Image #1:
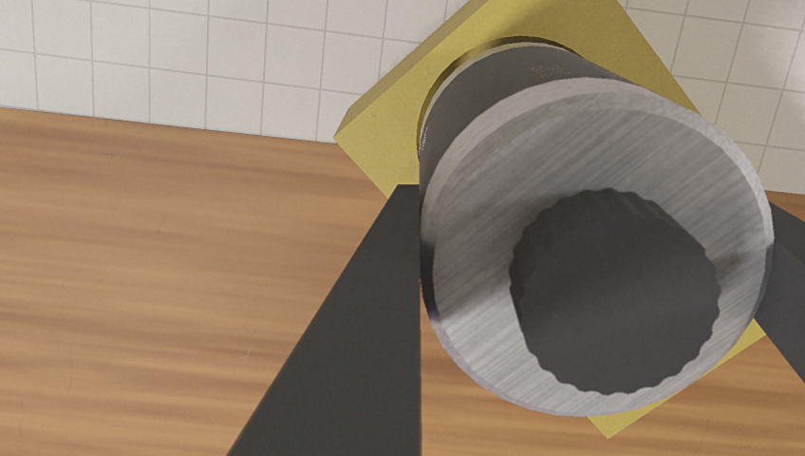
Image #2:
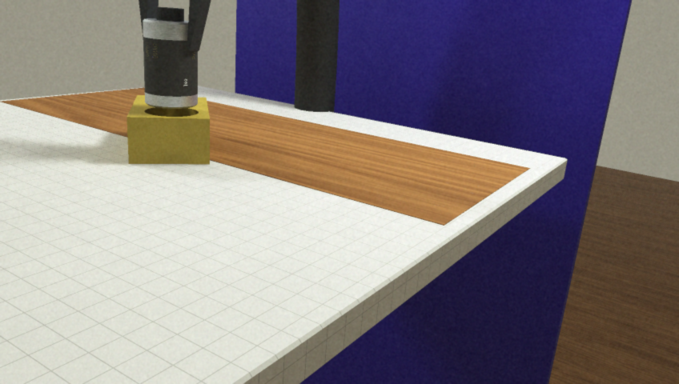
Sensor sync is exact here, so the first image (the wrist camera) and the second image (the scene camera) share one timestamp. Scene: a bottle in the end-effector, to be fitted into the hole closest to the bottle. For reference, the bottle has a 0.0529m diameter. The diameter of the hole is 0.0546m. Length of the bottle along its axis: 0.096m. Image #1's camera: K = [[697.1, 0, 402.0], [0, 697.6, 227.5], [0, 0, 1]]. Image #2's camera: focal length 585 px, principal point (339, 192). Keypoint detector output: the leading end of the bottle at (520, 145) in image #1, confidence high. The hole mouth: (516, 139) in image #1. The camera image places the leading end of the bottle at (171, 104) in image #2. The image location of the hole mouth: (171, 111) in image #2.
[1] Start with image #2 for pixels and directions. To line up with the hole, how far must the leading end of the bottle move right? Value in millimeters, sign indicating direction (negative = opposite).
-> 0.0
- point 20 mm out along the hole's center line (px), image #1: (527, 157)
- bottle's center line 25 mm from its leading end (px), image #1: (535, 170)
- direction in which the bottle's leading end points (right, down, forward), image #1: [0.02, -0.34, 0.94]
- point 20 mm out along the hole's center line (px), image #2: (171, 92)
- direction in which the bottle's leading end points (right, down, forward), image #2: [-0.08, 0.95, 0.31]
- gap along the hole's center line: 7.7 mm
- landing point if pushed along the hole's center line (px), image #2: (171, 111)
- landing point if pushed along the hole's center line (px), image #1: (516, 139)
